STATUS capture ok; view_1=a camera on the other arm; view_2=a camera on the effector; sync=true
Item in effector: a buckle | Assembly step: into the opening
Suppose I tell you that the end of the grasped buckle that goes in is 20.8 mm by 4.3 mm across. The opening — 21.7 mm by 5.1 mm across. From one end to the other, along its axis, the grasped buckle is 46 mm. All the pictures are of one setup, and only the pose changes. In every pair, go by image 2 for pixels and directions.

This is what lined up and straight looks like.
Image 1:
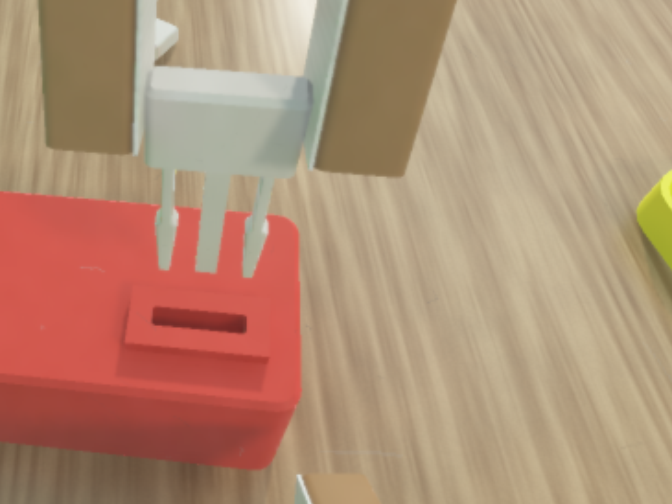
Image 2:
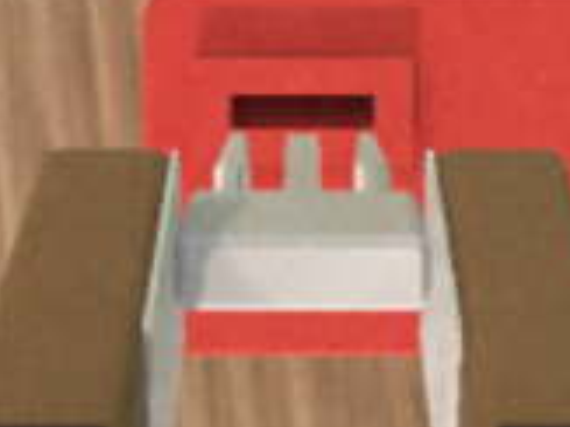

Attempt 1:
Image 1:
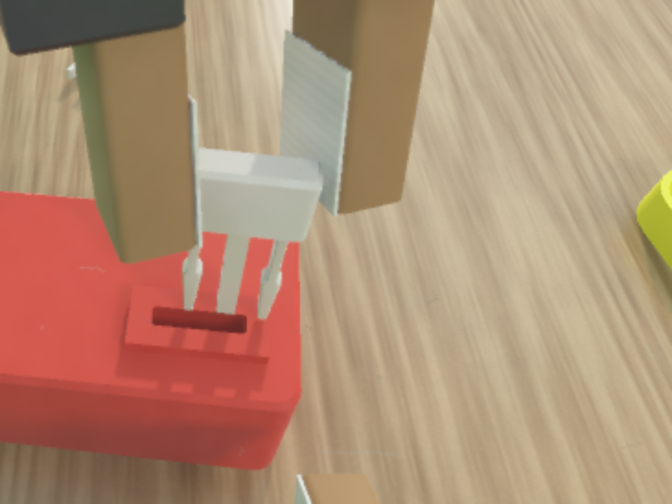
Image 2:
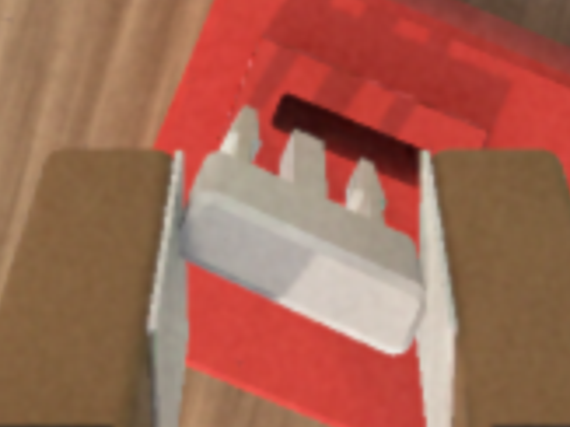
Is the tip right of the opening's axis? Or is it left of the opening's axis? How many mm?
left, 6.5 mm
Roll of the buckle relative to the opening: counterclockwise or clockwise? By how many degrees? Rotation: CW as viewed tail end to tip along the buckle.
clockwise, 2 degrees

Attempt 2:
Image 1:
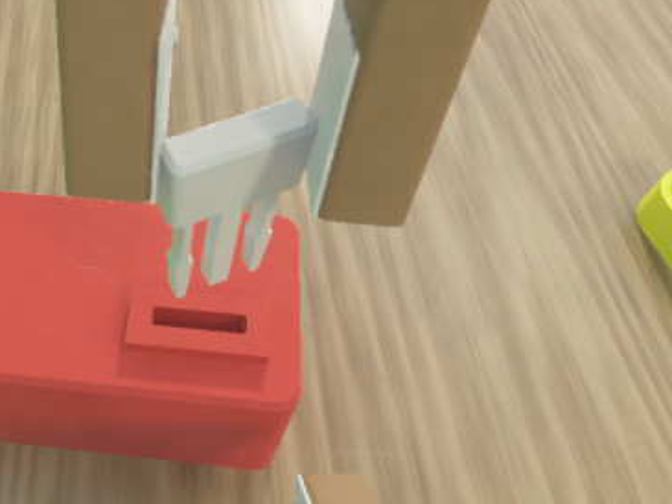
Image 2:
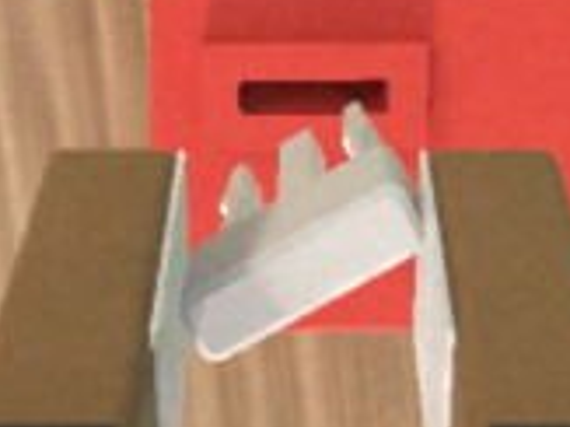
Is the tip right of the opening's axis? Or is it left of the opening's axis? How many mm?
left, 1.9 mm
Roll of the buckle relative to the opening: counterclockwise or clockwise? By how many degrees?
counterclockwise, 29 degrees
